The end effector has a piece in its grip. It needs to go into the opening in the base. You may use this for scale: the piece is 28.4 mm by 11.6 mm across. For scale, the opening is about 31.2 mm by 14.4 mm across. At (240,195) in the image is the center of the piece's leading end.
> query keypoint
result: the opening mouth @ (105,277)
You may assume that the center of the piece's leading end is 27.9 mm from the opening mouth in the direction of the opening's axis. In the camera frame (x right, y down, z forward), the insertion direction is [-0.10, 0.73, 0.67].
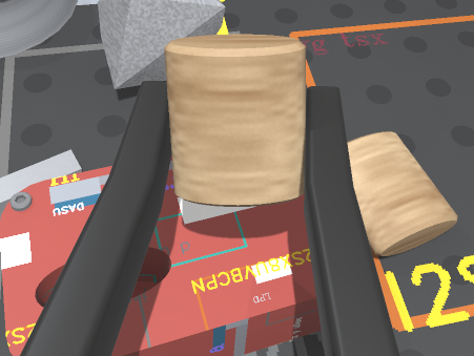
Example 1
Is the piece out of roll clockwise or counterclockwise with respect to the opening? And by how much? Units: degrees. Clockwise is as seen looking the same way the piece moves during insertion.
clockwise, 21°
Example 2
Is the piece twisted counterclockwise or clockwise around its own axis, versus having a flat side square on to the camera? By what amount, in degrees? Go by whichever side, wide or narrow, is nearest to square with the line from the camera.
clockwise, 5°
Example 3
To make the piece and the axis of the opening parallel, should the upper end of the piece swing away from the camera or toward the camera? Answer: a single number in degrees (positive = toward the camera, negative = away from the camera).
25
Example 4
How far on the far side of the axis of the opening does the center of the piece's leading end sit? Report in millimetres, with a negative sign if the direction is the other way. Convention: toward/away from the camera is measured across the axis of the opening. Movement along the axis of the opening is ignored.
1
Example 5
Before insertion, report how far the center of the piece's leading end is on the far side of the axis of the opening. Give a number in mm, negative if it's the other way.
1
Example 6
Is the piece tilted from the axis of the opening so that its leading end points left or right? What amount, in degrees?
right, 2°
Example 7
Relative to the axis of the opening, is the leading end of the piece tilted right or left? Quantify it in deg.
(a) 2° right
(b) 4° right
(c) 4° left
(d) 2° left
a
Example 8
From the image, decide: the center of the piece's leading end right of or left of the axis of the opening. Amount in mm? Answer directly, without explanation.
right, 31 mm
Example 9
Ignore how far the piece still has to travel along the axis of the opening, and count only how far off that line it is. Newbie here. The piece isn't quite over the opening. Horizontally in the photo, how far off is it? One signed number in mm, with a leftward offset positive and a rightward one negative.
-31 mm
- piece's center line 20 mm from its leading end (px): (237,110)
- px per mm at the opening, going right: 4.4
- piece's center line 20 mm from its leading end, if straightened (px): (245,135)
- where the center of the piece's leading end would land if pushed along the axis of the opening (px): (235,262)
